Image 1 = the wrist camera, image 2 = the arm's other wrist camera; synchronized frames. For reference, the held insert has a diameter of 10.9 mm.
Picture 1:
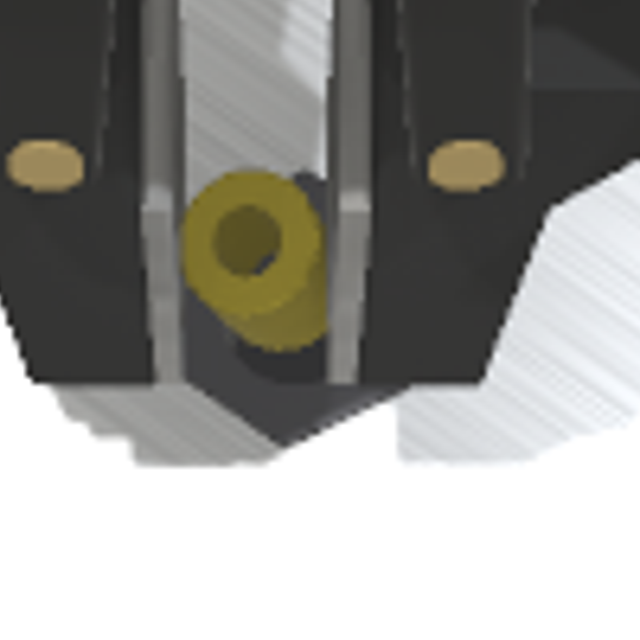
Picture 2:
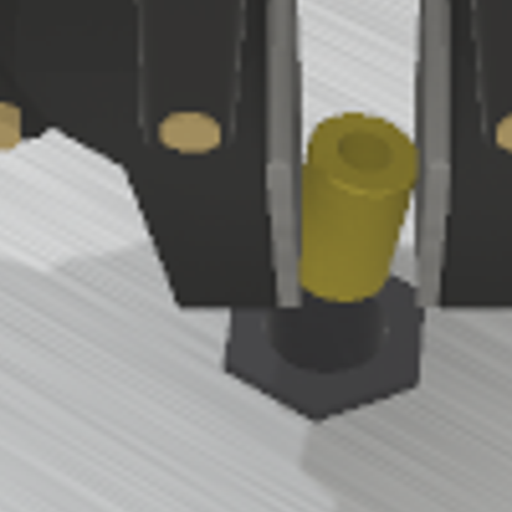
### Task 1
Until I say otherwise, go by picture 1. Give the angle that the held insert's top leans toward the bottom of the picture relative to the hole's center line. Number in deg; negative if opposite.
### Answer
0
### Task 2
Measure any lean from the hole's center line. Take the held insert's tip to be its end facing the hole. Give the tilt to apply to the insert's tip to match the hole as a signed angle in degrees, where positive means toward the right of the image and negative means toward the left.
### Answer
-10°
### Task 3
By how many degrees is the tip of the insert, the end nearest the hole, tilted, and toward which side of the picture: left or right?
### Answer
10° to the right
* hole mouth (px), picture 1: [295, 308]
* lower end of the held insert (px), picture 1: [283, 283]
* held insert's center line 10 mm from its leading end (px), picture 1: [258, 255]
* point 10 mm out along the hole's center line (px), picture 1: [293, 282]
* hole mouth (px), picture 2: [326, 325]
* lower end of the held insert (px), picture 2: [336, 260]
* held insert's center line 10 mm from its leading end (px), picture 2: [356, 187]
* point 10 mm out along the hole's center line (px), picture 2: [327, 257]
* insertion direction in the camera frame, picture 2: [-0.03, 0.50, 0.87]
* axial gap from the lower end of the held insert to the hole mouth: 9.6 mm
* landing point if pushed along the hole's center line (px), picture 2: [334, 325]
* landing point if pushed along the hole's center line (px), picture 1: [285, 307]
